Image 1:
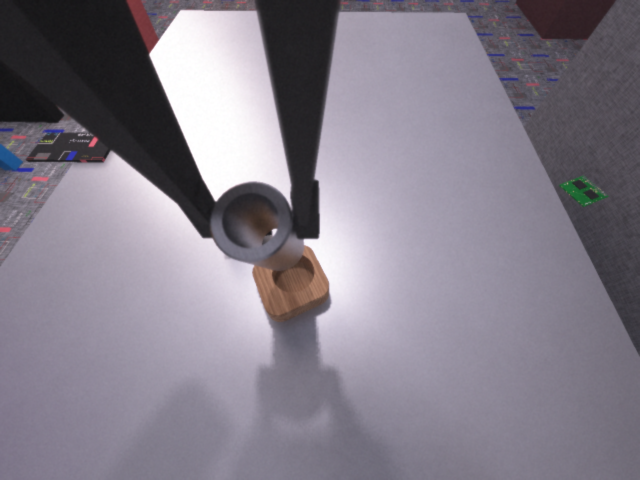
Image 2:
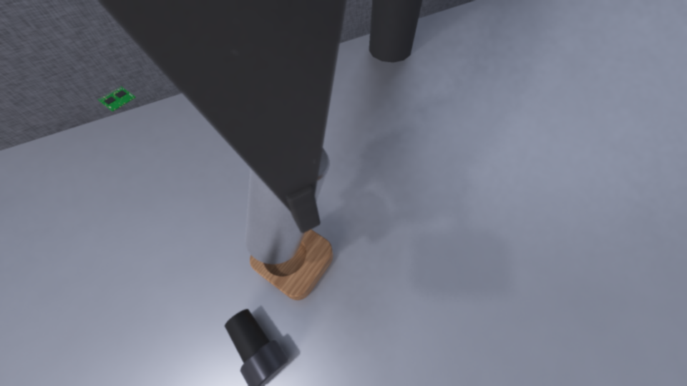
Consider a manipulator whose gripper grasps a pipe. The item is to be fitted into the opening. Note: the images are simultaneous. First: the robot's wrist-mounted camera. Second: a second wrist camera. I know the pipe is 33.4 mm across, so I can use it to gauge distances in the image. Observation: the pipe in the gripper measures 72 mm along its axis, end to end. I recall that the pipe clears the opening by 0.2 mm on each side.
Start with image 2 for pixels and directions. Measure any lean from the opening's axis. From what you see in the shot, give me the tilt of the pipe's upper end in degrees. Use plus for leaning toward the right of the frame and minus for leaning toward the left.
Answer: 18°

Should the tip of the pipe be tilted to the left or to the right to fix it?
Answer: The tip should be tilted to the right.

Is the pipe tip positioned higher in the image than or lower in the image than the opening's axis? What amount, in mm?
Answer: 4.2 mm lower

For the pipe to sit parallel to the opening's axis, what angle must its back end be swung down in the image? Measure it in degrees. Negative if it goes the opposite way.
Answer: +11

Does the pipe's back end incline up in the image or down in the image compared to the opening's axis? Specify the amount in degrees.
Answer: 11° up

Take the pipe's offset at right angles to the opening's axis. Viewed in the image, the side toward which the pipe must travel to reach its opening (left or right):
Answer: Left

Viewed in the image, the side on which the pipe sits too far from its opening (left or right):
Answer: Right
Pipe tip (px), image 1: (279, 245)
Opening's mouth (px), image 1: (293, 272)
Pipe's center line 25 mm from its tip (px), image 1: (272, 239)
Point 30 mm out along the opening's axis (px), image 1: (289, 255)
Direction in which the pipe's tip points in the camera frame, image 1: [0.01, 0.16, 0.99]
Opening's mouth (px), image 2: (284, 254)
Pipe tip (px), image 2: (273, 239)
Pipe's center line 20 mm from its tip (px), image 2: (277, 221)
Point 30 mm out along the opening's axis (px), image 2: (275, 240)
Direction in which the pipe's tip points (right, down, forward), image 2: [-0.30, 0.63, 0.71]
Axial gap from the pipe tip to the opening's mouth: 44.4 mm
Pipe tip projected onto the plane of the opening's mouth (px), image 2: (287, 259)
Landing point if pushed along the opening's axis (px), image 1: (286, 272)

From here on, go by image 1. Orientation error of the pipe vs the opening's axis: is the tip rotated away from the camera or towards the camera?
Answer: Away

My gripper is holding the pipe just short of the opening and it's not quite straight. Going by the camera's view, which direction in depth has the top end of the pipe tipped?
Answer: Toward the camera
